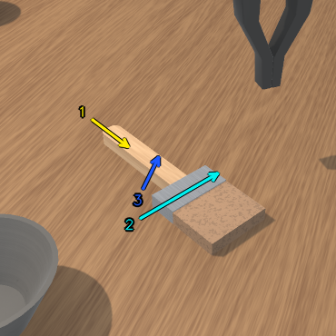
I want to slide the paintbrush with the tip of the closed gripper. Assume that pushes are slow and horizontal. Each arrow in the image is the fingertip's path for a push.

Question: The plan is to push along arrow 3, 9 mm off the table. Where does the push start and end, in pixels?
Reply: From [143, 188] to [158, 157]

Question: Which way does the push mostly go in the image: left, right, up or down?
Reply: up

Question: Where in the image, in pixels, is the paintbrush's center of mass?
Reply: [183, 188]

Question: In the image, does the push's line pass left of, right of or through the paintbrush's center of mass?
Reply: Left of it

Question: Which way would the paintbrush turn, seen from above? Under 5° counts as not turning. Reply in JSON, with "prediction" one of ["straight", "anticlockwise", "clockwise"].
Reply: {"prediction": "clockwise"}
